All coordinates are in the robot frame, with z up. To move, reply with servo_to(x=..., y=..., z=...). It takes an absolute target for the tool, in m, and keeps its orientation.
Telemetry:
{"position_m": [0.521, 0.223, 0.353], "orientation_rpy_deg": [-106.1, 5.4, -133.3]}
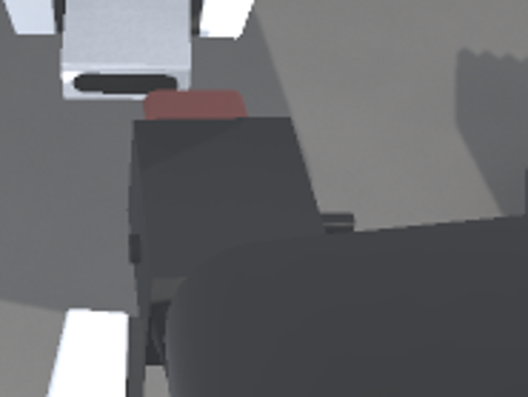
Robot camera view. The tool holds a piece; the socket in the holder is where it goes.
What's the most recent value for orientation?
[-106.1, 5.4, -133.3]

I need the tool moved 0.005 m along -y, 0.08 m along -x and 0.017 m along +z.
servo_to(x=0.441, y=0.218, z=0.370)
